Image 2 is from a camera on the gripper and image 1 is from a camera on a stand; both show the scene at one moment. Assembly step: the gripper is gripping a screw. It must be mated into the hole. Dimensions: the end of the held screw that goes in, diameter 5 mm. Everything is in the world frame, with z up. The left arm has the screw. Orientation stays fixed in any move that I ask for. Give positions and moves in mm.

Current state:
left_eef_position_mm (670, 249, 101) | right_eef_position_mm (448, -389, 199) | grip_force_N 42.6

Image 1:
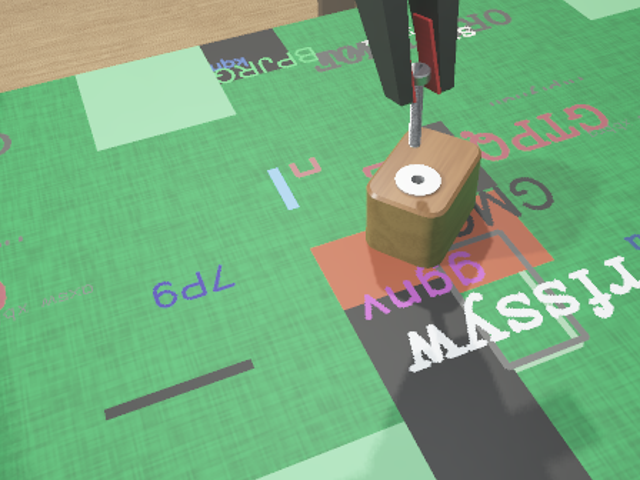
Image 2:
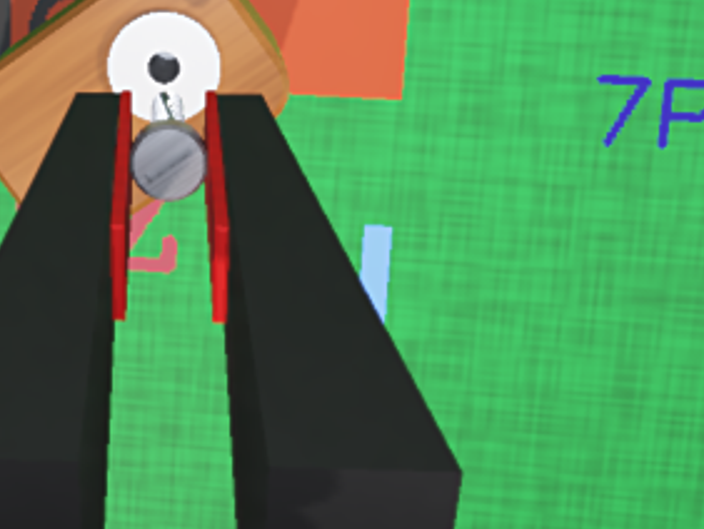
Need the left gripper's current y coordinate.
249
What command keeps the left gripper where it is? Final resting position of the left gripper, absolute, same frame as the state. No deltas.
(670, 249, 101)
